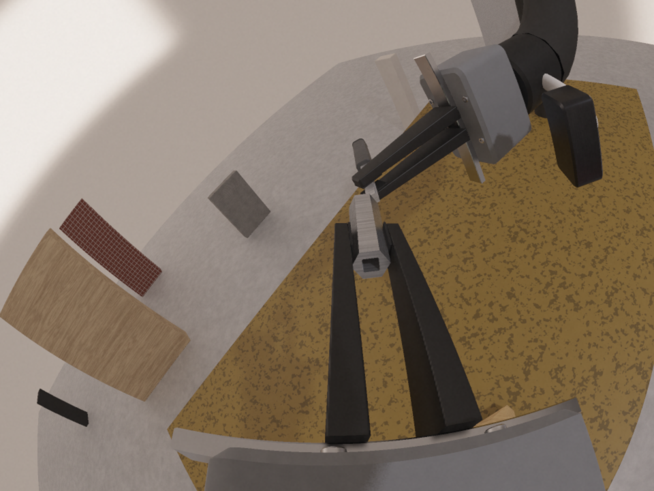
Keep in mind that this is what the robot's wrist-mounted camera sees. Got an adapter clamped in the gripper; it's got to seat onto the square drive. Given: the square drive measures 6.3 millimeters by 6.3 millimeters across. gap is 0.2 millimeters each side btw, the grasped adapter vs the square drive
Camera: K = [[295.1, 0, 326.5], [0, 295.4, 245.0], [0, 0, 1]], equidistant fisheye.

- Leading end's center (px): (363, 205)
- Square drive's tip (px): (373, 199)
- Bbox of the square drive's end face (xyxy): [366, 192, 380, 205]
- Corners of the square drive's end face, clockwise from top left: (366, 197), (375, 192), (380, 201), (371, 205)
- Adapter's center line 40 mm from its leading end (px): (369, 250)
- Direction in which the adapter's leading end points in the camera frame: [0.04, -0.58, 0.81]
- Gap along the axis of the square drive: 2.2 cm
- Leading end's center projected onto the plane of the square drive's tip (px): (360, 189)
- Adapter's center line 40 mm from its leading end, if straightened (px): (370, 248)
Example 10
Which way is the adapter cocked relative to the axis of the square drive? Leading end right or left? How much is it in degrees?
Right, 1°
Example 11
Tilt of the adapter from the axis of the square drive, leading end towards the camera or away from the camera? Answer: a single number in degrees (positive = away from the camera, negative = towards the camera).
-1
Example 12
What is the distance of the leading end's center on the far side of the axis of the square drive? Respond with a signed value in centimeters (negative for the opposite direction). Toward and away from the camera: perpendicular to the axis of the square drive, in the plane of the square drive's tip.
-0.8
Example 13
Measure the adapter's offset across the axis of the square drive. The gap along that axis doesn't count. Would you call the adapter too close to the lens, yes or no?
Yes
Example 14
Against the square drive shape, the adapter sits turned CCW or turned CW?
CW
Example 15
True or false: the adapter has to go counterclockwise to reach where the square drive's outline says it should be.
True.
